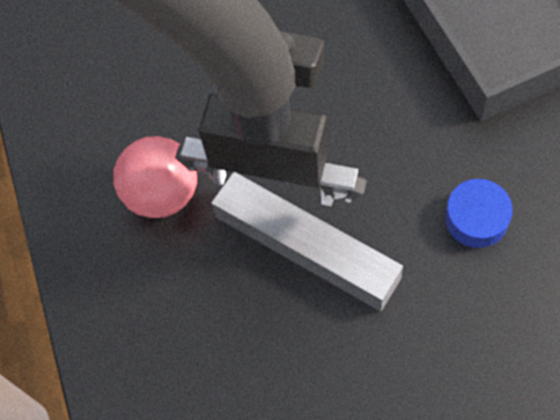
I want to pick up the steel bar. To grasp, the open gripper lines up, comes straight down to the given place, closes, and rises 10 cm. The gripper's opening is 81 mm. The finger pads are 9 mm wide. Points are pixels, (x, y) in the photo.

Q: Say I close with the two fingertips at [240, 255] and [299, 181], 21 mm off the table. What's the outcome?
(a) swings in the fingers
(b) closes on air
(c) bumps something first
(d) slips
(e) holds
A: a
